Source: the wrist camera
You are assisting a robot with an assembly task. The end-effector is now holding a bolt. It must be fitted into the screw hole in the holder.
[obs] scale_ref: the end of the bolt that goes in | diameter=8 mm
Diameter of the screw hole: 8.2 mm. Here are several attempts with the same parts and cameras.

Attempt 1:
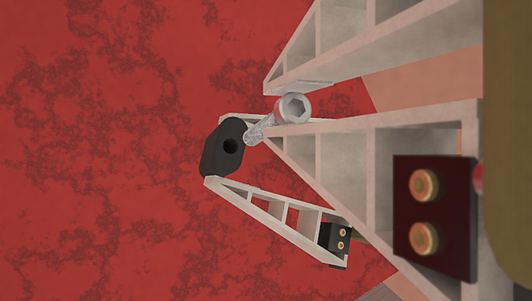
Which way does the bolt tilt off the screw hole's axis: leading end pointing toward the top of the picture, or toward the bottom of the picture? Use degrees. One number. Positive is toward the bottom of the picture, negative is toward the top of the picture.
0
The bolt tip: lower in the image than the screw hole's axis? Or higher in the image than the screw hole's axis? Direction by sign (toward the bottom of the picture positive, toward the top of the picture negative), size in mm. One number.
0.0
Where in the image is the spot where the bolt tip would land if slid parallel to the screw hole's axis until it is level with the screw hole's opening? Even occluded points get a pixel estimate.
[237, 146]
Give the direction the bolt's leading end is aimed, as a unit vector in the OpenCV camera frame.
[-0.34, 0.17, 0.93]

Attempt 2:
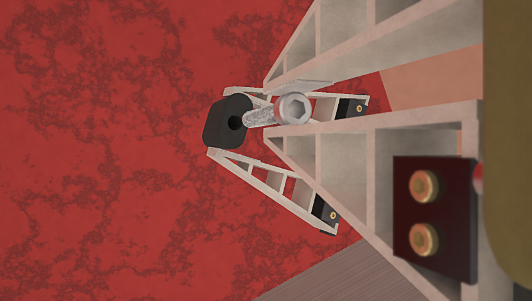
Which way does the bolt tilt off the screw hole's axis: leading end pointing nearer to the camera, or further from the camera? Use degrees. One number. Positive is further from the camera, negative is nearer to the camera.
0
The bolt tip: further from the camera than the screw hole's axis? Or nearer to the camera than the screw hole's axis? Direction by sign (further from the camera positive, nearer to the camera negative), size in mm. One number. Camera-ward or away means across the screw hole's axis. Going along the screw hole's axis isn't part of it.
0.0
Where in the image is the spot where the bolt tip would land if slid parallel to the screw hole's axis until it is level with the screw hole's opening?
[235, 122]
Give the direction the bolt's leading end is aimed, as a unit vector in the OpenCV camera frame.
[-0.35, -0.01, 0.94]

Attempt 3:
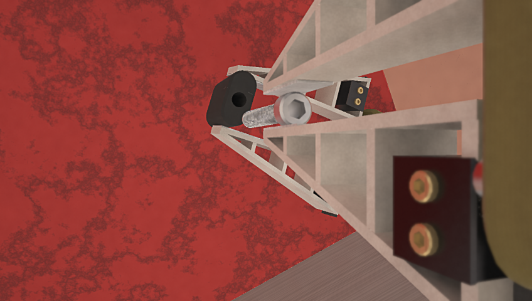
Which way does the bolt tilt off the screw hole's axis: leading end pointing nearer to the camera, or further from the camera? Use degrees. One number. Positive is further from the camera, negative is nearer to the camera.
0
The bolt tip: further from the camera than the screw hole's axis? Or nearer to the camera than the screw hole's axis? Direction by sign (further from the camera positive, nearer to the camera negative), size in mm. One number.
-7.0
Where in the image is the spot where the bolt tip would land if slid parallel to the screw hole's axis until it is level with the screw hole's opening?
[233, 123]
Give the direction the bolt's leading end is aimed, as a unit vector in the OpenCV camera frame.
[-0.35, -0.01, 0.94]

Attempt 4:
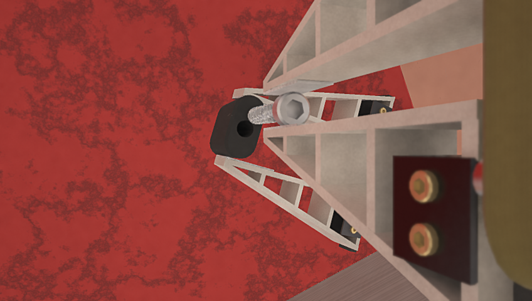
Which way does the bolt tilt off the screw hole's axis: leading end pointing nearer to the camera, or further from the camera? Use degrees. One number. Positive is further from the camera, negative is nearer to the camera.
+2
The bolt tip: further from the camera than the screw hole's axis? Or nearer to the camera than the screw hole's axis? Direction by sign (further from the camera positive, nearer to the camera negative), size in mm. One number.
+5.9
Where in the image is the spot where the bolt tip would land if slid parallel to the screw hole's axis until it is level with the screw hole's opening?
[254, 116]
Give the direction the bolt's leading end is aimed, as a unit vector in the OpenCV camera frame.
[-0.28, -0.04, 0.96]

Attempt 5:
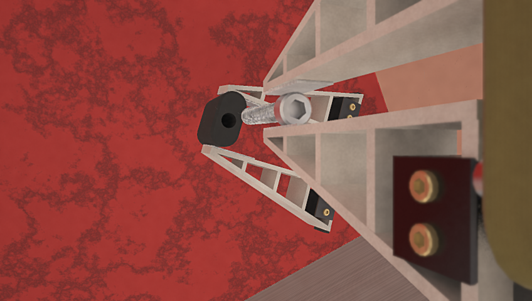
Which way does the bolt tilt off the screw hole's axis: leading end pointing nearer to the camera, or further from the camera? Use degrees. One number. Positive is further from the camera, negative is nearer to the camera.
0
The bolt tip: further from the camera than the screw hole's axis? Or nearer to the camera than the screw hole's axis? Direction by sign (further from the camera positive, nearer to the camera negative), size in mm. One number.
+1.7
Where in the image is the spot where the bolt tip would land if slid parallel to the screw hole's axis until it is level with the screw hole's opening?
[231, 120]
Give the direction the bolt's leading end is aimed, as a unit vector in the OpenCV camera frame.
[-0.36, -0.04, 0.93]

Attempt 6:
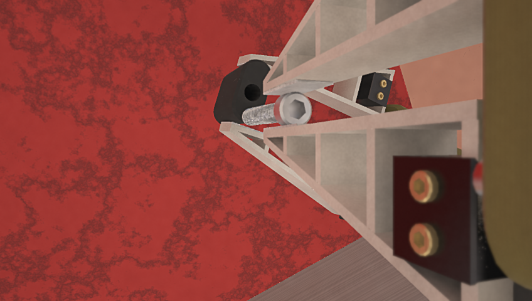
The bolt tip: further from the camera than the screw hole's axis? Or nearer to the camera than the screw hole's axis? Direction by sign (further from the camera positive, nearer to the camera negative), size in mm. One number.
-5.4
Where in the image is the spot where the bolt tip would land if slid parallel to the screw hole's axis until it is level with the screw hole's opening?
[248, 117]
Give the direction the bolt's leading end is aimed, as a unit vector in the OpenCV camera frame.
[-0.35, -0.03, 0.94]

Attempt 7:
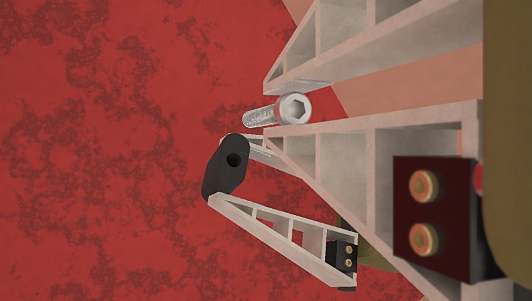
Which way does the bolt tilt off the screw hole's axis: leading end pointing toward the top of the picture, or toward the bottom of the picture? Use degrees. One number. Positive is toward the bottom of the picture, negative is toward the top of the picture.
-21
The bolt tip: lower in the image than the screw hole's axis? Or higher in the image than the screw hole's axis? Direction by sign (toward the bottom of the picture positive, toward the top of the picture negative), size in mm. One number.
-9.2
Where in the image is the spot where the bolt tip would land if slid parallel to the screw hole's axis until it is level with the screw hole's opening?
[232, 143]
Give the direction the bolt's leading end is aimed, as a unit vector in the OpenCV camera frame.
[-0.35, -0.01, 0.94]

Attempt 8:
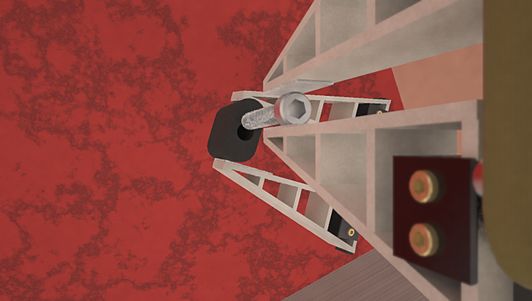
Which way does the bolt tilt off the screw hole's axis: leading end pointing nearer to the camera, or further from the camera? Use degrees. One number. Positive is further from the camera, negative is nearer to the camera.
-1
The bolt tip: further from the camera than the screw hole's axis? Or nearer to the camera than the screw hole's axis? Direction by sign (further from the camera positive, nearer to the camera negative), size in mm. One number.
+2.6
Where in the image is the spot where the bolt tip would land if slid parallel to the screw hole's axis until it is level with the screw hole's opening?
[249, 121]
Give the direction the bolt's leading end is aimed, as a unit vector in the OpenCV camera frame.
[-0.35, 0.01, 0.94]
